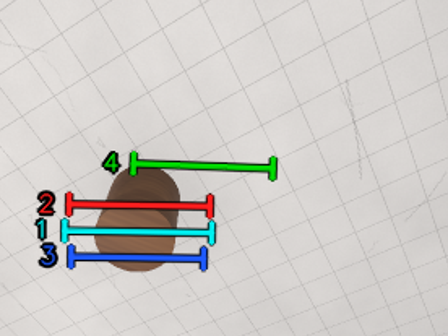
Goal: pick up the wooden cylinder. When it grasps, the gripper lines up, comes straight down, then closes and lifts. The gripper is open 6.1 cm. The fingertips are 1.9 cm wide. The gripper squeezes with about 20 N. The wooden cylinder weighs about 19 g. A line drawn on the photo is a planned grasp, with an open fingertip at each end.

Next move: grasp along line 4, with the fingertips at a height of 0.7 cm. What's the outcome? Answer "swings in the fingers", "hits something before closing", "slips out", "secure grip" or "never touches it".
hits something before closing
